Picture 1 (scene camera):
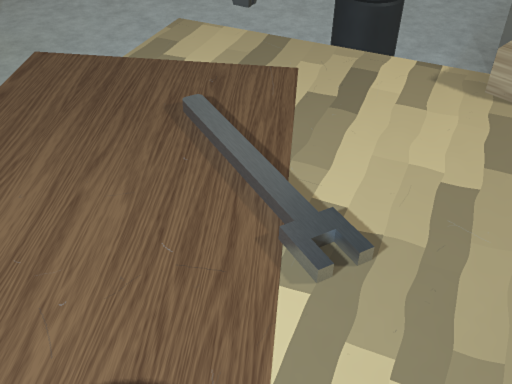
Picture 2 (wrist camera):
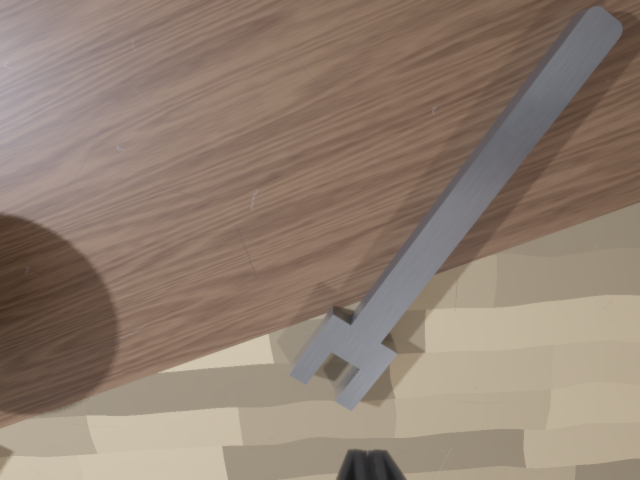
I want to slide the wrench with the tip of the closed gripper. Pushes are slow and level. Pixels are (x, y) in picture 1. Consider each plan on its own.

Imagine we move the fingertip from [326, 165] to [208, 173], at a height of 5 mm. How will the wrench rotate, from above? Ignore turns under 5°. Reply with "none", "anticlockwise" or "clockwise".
anticlockwise

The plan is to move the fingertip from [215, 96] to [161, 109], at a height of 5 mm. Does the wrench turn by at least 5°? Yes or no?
Yes

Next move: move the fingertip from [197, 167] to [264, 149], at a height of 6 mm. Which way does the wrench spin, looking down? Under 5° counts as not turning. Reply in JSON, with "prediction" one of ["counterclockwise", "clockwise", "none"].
{"prediction": "clockwise"}

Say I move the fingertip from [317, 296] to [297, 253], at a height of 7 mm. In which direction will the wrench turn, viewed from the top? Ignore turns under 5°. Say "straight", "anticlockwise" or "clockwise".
straight

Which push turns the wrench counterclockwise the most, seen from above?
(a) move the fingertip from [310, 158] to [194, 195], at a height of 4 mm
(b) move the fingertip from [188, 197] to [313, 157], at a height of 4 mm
(a)

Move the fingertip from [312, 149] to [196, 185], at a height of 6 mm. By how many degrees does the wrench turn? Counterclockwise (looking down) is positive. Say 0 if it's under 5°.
32

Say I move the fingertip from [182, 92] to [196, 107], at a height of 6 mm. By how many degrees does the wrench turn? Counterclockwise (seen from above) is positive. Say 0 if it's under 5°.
0

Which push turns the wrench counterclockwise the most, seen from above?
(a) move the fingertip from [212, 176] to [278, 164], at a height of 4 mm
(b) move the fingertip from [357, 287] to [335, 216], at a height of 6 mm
(b)

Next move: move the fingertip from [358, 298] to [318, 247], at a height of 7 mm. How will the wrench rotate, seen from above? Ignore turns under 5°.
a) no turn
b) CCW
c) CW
a
